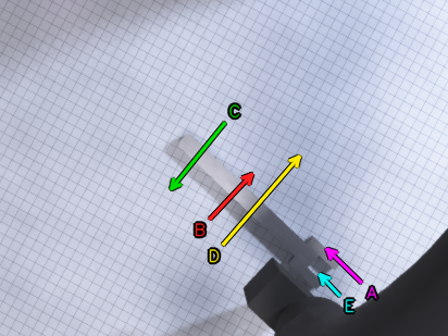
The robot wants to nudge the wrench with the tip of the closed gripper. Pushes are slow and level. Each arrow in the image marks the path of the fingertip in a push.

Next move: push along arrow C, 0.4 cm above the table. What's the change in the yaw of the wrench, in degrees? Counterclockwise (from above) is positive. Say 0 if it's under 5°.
26
